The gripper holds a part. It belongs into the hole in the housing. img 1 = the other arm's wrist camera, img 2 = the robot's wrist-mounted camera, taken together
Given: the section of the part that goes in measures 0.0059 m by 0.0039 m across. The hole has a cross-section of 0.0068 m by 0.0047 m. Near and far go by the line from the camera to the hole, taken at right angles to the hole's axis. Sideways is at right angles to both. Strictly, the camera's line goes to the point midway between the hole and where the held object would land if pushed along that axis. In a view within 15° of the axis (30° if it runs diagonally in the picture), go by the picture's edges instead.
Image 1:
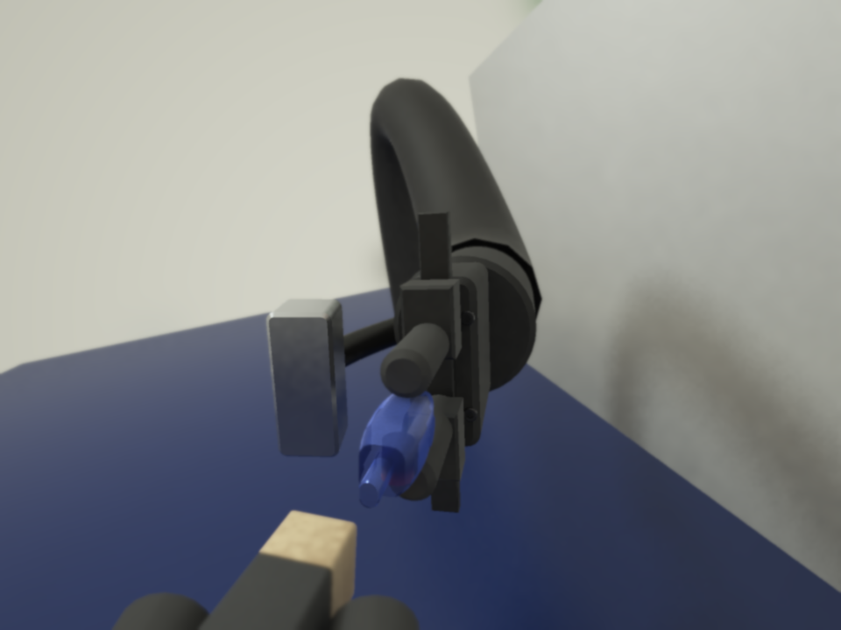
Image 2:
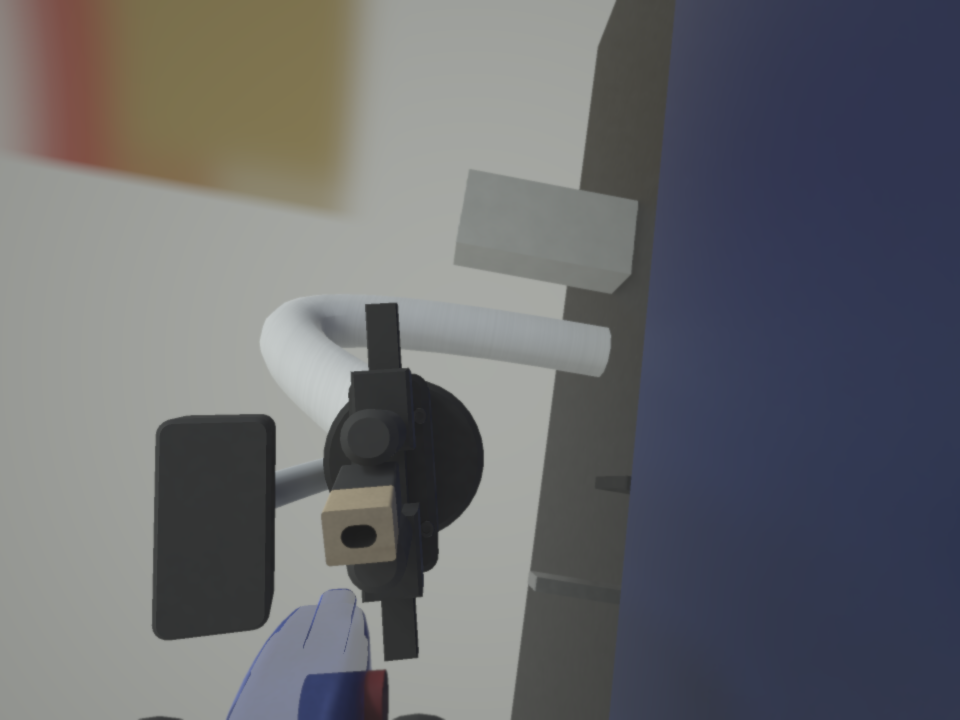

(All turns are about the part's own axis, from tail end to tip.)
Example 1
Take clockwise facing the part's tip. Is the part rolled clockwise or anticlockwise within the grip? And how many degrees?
Clockwise, 5 degrees
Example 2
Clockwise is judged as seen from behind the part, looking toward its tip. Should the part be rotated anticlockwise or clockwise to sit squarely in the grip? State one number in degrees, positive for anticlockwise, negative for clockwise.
-5
